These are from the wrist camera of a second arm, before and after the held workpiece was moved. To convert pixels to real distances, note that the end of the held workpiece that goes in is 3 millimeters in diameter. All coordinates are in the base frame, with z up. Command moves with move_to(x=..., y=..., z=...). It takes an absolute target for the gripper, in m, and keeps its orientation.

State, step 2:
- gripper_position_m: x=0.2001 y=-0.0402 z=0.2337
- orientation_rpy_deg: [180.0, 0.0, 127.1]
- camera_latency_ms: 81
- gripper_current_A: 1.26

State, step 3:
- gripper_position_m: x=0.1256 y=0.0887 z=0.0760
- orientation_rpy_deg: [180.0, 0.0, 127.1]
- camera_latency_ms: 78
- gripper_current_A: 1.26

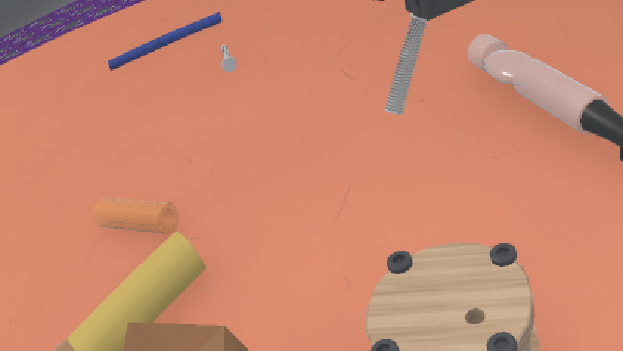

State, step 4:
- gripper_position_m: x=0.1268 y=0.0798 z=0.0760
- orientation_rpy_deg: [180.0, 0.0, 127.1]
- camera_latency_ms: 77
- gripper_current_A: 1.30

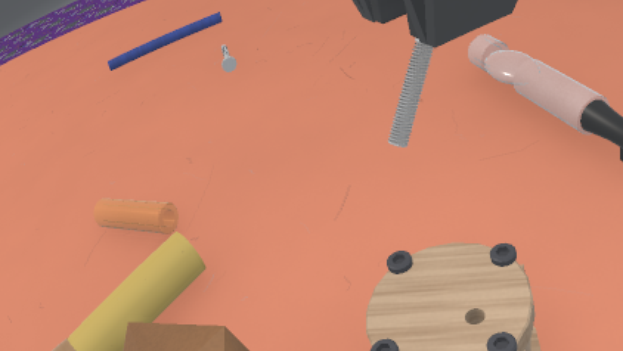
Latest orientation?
[180.0, 0.0, 127.1]
